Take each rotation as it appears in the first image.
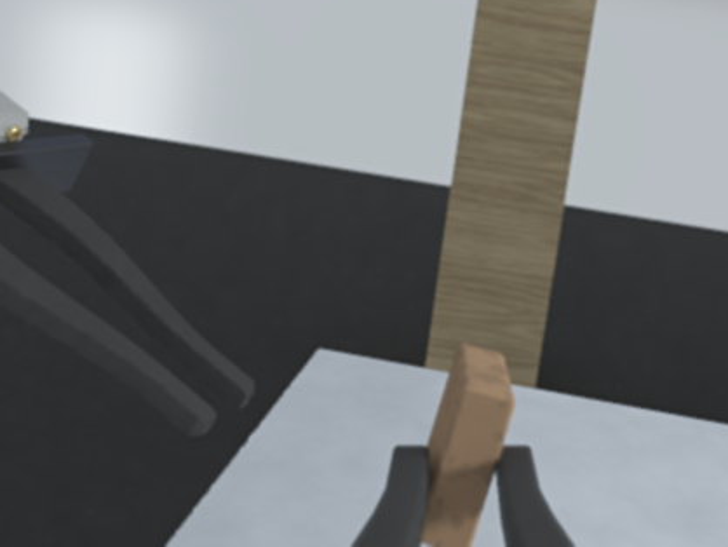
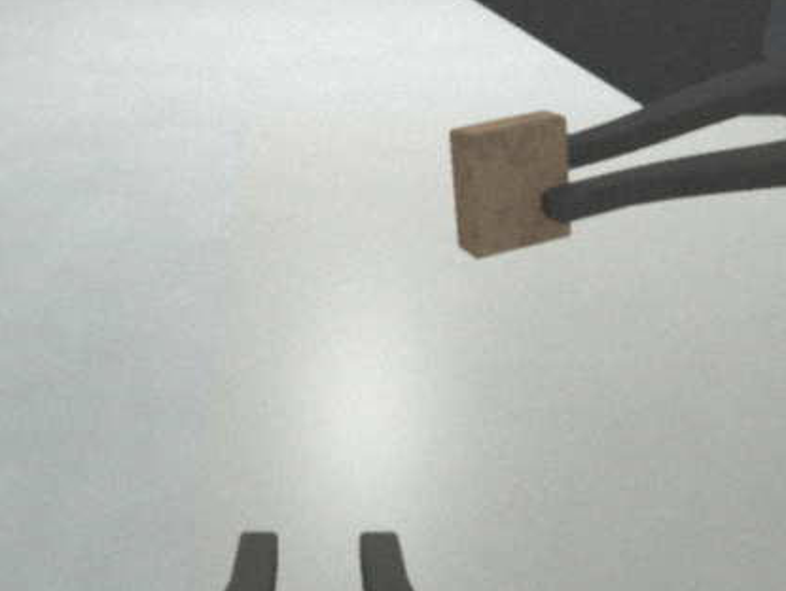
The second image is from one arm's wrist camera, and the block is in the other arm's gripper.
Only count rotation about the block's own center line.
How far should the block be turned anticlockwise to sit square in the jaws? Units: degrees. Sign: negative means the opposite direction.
17.0

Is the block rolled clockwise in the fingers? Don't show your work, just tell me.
yes

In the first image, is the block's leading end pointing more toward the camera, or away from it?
away
